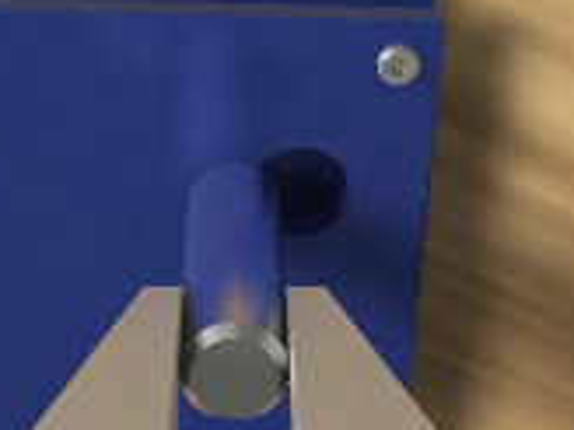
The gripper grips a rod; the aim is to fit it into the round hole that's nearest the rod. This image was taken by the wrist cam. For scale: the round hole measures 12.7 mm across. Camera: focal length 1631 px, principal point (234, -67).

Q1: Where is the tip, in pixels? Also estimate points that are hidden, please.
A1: (234, 200)

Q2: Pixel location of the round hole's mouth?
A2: (299, 192)

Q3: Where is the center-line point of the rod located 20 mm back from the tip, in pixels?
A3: (234, 278)

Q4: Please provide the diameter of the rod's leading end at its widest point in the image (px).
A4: 73

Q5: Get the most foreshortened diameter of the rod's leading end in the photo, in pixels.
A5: 66

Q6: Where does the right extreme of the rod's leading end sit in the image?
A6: (270, 197)

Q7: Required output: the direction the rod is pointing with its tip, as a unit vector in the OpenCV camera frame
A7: [0.00, -0.29, 0.96]

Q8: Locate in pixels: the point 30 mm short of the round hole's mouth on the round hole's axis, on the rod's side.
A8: (318, 331)

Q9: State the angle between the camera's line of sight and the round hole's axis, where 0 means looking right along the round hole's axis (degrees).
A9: 30

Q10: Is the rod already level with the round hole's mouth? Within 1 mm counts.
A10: Yes

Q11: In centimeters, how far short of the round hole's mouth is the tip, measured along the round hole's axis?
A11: 0.05 cm

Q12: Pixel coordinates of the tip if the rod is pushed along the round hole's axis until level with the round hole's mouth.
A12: (234, 198)

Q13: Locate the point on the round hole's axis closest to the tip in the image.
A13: (300, 194)

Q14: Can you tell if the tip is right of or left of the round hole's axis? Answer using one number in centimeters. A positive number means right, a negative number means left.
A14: -0.83

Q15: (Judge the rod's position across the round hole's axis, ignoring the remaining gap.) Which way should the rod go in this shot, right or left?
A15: It should go right.

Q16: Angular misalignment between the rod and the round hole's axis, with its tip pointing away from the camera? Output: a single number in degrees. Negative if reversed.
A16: 4

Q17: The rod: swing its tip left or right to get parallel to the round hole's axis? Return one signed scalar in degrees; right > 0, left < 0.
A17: -1

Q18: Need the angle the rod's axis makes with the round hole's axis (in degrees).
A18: 4

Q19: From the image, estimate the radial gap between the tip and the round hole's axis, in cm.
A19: 0.83
